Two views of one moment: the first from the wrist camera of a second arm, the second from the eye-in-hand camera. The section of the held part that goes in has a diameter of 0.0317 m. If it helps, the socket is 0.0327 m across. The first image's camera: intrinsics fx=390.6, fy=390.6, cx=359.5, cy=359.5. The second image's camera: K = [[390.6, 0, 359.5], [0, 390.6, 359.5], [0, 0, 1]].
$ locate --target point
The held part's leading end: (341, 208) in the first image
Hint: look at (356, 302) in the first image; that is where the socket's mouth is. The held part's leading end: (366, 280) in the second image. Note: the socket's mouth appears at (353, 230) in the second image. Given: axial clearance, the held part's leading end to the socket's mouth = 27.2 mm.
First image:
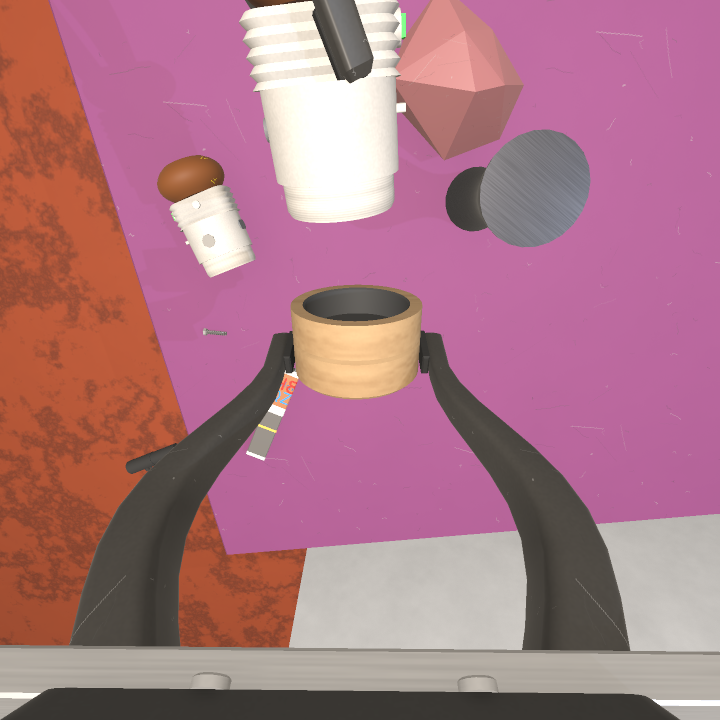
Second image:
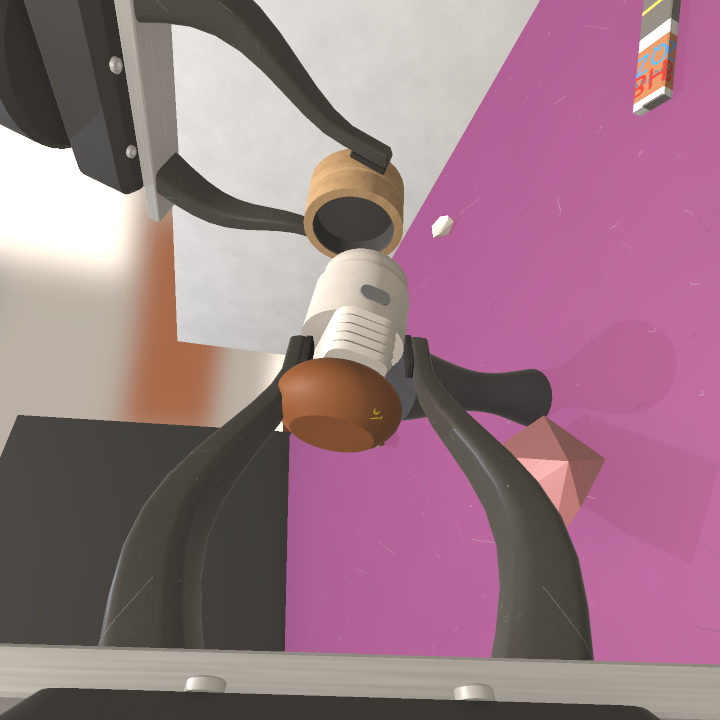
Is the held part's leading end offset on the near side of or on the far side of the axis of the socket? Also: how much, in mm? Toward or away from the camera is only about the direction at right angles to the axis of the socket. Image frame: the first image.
Far side, 6.1 mm

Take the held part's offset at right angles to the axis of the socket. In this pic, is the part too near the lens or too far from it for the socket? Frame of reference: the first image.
Too far

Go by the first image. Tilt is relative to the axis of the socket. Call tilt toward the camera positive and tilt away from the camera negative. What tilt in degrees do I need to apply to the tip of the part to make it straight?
+8°

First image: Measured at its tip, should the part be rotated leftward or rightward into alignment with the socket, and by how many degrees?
Leftward, 5°

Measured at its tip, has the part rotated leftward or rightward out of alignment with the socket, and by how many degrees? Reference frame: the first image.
Rightward, 5°

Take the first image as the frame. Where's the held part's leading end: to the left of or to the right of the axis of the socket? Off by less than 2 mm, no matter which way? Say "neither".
Left

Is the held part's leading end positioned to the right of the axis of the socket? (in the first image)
No
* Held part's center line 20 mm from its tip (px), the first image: (333, 131)
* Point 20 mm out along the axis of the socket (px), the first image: (355, 236)
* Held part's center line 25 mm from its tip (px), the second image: (354, 331)
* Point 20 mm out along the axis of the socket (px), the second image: (349, 267)
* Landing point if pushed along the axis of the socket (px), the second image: (370, 227)
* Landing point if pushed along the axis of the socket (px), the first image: (343, 296)

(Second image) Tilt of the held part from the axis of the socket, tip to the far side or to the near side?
Far side
